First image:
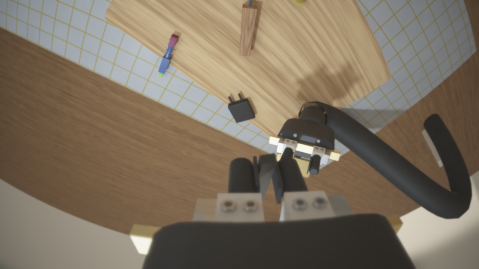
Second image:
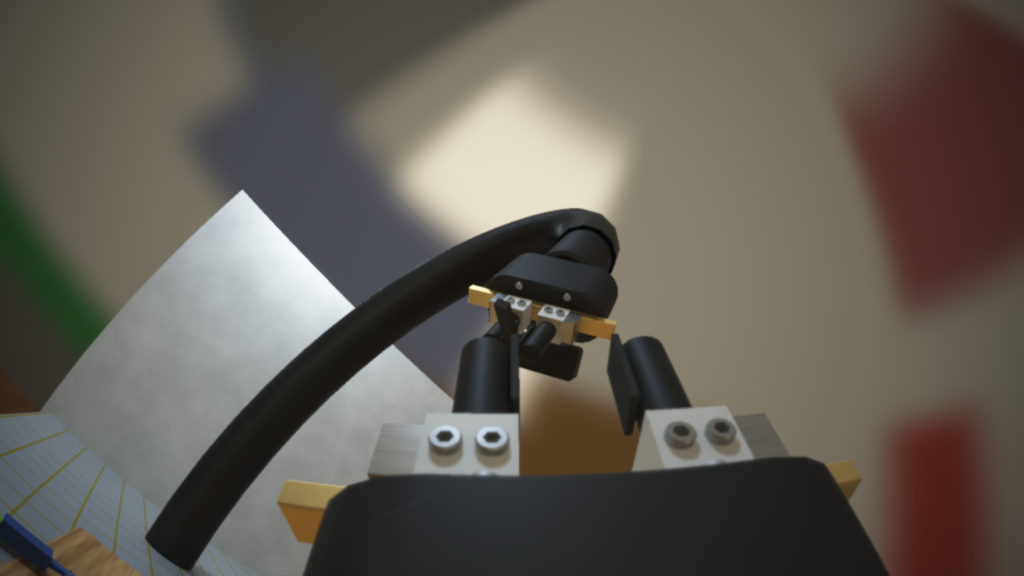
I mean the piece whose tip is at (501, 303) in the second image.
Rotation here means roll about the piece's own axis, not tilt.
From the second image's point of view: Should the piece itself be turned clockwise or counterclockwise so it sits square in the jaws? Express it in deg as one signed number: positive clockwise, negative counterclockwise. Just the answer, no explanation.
-10

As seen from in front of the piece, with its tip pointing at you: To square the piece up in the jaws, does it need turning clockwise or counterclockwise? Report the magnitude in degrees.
10 deg counterclockwise
